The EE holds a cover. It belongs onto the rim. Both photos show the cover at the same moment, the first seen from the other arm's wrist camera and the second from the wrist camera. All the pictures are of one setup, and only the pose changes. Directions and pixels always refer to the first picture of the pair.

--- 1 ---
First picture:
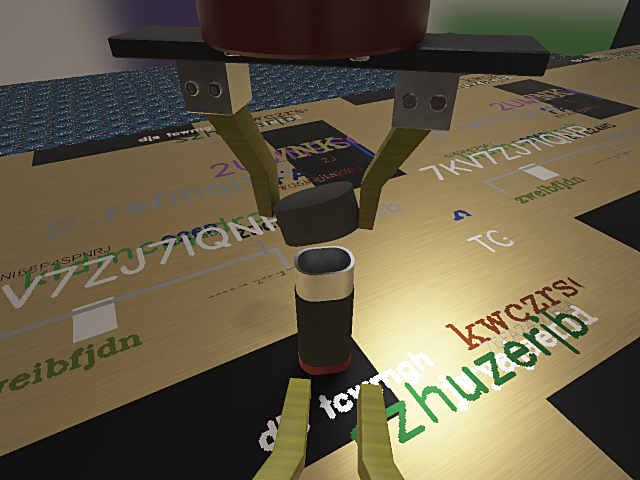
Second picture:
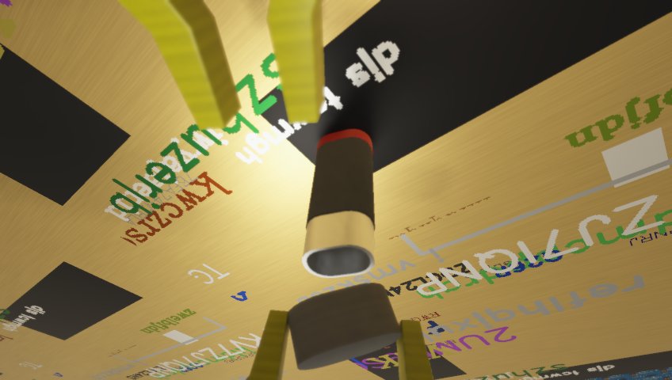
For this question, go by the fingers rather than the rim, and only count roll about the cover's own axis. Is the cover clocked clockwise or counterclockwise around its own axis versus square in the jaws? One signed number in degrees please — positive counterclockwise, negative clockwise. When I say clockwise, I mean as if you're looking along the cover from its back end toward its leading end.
-2
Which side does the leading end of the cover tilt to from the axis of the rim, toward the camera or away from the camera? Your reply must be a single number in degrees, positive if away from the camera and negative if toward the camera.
-14
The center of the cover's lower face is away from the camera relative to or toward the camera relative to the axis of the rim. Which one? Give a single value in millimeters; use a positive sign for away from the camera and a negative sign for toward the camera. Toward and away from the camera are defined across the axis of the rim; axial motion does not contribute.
-0.6

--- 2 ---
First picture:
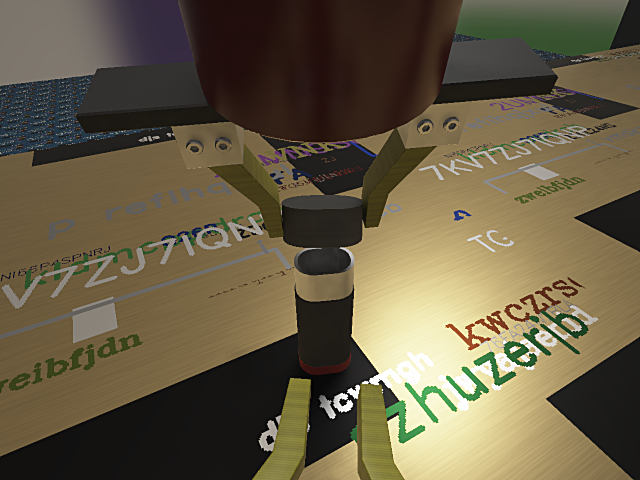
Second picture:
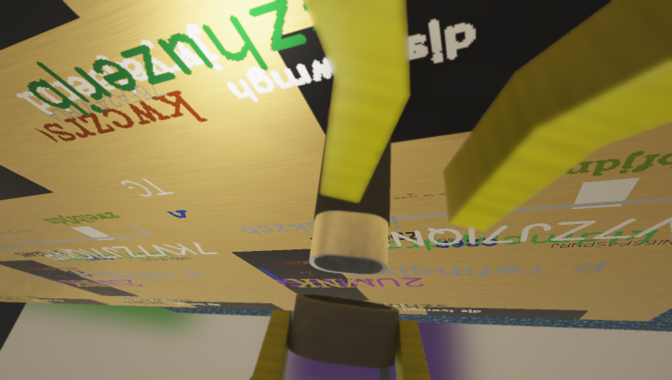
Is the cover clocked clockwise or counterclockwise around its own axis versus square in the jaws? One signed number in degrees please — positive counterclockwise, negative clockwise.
-7
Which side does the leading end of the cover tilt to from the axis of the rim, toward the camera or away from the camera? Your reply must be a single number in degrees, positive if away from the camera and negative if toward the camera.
-18
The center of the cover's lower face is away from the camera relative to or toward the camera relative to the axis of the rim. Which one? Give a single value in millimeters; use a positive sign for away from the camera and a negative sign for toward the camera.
-0.1

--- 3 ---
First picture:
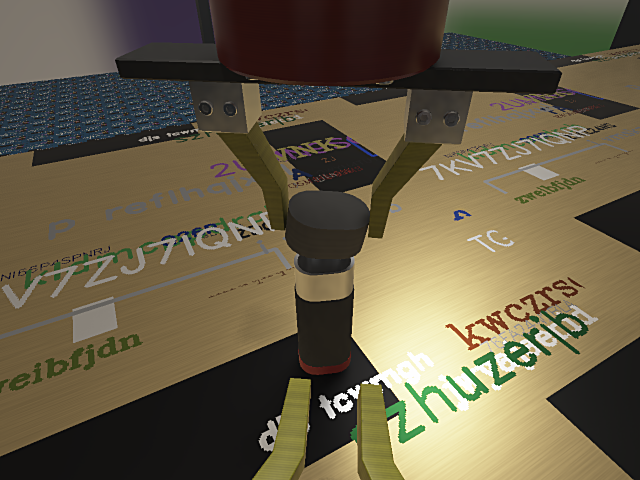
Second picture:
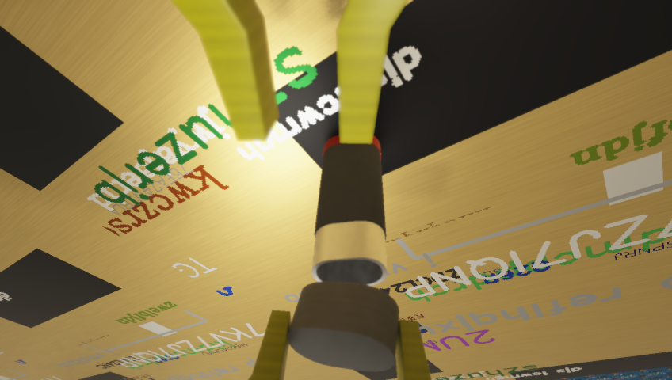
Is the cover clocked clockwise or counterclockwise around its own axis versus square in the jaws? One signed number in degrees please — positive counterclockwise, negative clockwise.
16
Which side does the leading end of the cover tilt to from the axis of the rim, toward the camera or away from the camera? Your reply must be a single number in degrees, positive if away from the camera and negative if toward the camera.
4
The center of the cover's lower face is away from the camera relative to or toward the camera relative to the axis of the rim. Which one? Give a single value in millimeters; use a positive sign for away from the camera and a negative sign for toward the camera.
0.9

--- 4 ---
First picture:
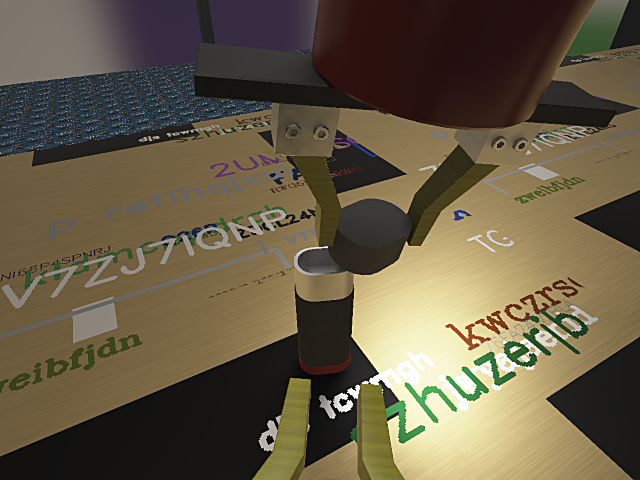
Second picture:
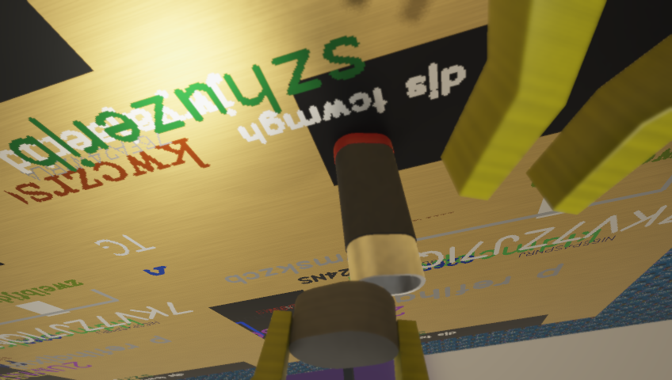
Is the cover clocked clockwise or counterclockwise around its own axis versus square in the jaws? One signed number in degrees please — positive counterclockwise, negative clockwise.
30
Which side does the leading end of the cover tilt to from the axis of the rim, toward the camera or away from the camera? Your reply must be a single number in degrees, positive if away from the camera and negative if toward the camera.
5

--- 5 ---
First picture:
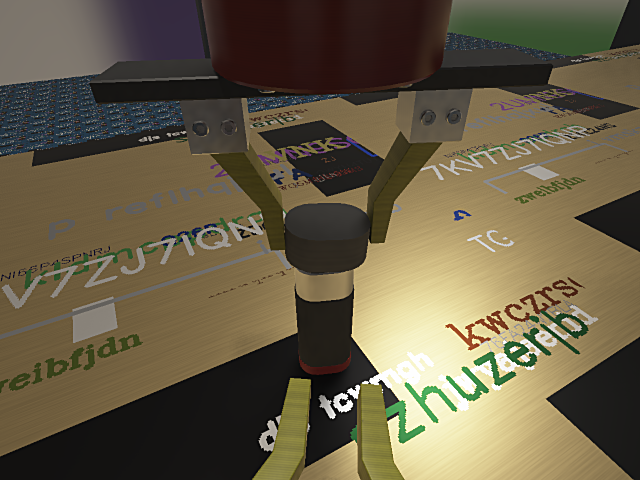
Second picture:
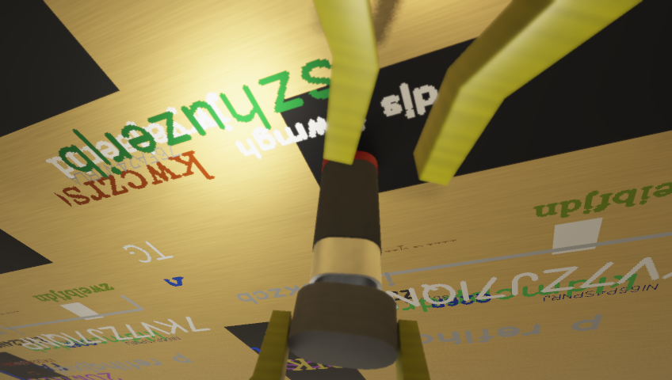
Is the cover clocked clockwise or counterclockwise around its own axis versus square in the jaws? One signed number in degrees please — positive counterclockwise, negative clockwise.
0
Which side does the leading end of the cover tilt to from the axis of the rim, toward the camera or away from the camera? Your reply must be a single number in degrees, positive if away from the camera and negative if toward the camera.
0
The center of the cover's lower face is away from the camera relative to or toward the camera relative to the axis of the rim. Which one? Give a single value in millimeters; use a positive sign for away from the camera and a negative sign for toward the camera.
-6.6

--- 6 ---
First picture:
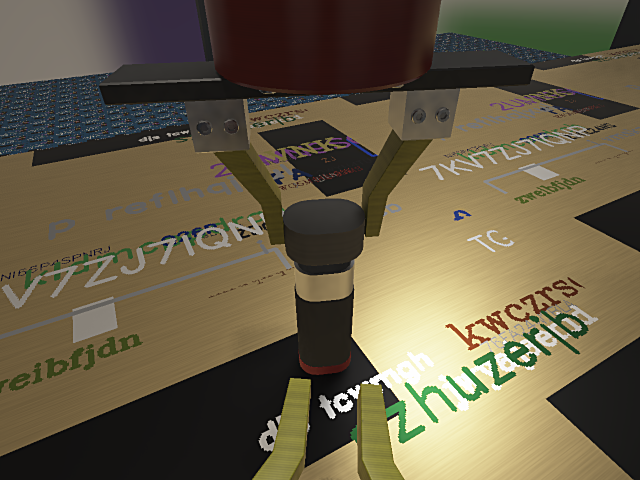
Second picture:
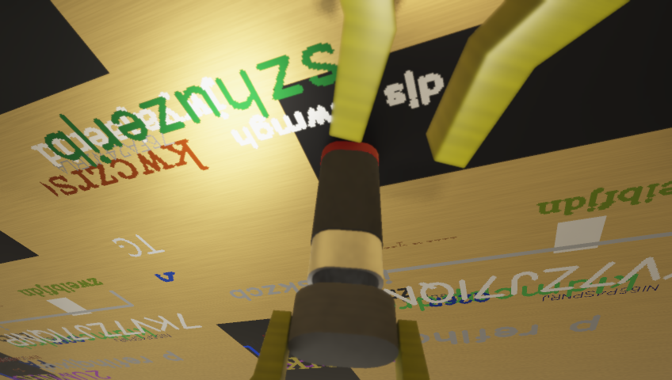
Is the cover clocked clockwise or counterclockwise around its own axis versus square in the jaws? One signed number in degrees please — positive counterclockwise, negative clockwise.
0
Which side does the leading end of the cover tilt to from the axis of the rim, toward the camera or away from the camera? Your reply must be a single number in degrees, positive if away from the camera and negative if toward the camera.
0
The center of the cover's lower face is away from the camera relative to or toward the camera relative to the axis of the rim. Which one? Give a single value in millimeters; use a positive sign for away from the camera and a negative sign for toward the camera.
0.0
